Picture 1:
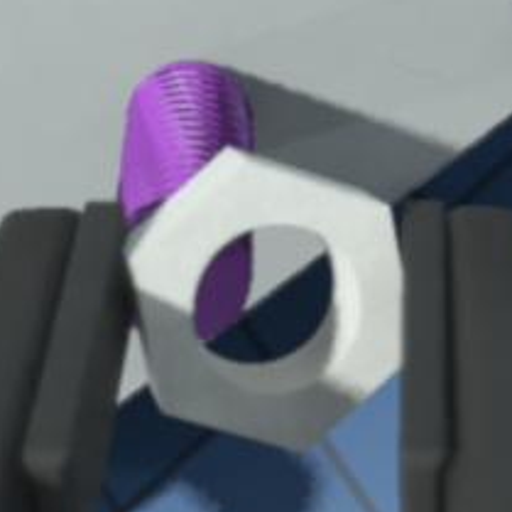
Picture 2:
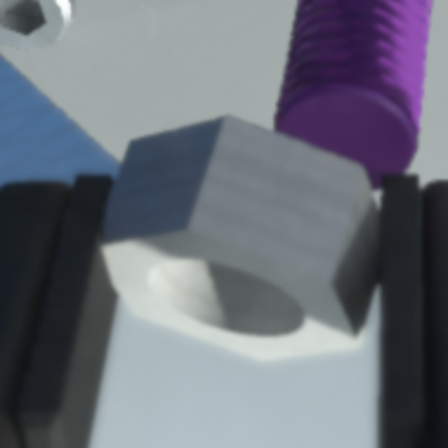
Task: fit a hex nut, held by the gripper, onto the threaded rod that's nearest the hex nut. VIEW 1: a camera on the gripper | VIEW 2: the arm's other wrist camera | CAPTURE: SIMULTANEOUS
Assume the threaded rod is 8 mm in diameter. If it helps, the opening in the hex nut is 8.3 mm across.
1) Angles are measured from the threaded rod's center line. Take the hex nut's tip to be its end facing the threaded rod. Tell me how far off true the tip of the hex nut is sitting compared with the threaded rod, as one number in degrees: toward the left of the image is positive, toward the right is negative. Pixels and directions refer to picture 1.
8°
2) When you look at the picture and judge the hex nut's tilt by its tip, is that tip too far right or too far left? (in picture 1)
The tip is too far left.
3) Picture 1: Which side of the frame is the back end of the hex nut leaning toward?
Right
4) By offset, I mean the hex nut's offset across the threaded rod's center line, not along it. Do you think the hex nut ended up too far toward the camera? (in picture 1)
Yes
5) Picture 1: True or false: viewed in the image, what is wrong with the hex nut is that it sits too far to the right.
True
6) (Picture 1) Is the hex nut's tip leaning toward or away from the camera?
It's leaning away from the camera.
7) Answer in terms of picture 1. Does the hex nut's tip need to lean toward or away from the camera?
It needs to lean toward the camera.
